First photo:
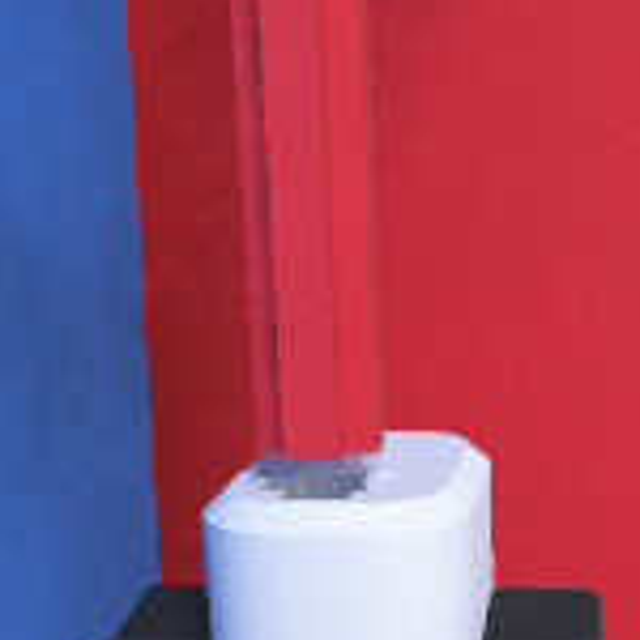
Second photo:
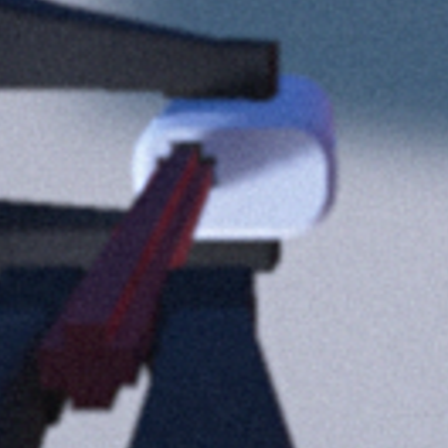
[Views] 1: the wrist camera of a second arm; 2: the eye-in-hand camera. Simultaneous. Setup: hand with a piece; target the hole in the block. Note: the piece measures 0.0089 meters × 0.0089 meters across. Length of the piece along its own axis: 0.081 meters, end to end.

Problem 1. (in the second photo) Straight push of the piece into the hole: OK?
Yes. It's lined up and straight, so guide it straight in.
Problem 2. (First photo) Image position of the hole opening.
(324, 483)
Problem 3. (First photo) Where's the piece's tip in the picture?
(322, 449)
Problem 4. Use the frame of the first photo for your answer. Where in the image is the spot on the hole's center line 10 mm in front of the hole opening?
(318, 354)
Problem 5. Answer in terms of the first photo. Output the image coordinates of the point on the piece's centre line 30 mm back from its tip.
(301, 32)
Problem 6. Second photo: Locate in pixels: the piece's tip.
(185, 175)
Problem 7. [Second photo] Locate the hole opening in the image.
(186, 172)
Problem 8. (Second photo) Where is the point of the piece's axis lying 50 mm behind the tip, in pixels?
(138, 268)
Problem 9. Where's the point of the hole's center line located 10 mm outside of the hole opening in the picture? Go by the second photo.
(179, 186)
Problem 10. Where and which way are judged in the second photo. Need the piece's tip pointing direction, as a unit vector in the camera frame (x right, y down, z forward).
[-0.01, -0.31, 0.95]
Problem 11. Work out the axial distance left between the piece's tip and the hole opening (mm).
2.7 mm
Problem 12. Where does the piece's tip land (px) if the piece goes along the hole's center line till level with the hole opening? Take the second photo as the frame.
(186, 172)
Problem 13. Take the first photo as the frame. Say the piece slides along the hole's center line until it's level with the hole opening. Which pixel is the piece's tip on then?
(324, 483)
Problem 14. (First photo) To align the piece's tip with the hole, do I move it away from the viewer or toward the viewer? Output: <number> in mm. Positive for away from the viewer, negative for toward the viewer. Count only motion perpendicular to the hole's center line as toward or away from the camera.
0.0
